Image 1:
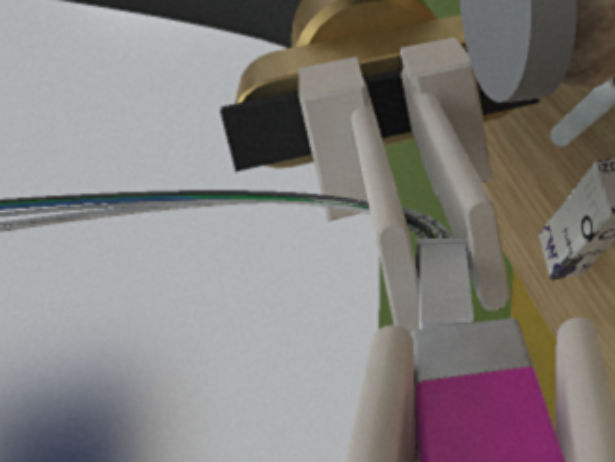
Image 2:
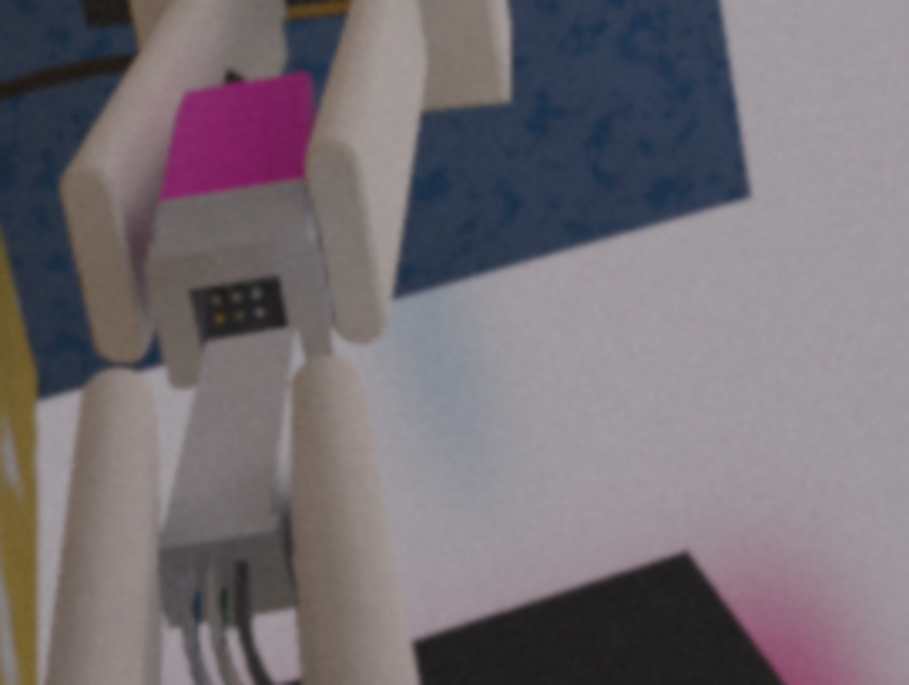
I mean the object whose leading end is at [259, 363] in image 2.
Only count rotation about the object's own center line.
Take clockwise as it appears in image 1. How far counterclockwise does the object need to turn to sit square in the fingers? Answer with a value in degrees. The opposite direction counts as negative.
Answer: 12
